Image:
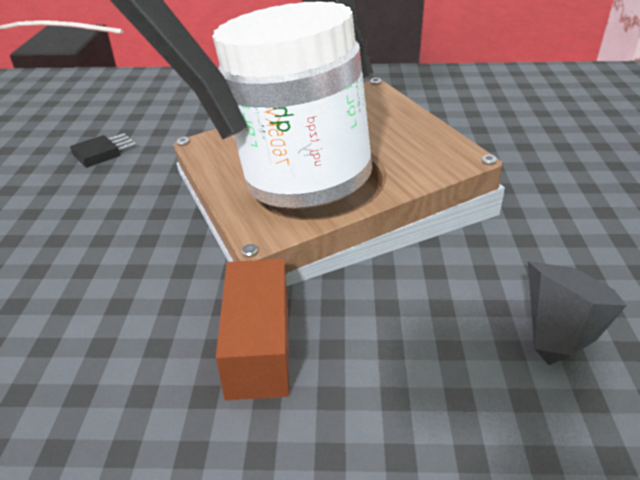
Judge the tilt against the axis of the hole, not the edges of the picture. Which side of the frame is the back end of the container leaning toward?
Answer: Left

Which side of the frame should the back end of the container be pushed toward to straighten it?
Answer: Right

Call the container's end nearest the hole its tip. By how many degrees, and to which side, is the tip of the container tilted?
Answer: 2° to the right

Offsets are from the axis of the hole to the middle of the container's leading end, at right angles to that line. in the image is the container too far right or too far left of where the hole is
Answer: too far left

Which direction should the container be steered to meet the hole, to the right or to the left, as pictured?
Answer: It should be steered to the right.

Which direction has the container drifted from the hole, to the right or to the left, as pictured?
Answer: It has drifted to the left.

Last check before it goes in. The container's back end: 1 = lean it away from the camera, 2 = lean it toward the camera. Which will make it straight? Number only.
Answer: 2

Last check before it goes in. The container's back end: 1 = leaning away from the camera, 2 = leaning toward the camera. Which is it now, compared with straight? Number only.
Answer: 1

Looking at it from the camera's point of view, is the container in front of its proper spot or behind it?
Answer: front

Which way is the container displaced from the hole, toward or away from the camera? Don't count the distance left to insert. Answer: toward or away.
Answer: toward

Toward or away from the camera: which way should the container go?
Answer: Away from the camera
